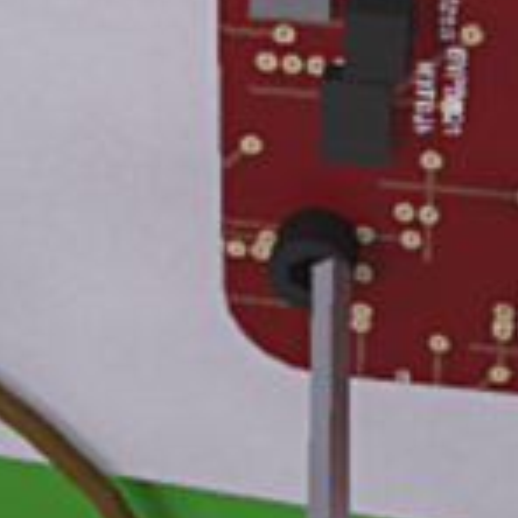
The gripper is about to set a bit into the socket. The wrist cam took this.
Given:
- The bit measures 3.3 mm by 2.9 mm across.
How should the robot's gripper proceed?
Swing the bit's back end 7 degrees left, pivoting on its leading end. Move the bit 1.8 mm left and 11.4 mm away from the camera. Then push it straight in.
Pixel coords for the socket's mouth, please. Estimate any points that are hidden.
(309, 276)
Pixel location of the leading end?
(332, 274)
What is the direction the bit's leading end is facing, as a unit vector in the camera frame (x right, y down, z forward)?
[0.02, -0.55, 0.84]
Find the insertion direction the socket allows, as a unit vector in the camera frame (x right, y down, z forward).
[0.15, -0.55, 0.82]
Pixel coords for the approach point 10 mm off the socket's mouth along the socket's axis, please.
(291, 348)
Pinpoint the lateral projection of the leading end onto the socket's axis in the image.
(285, 375)
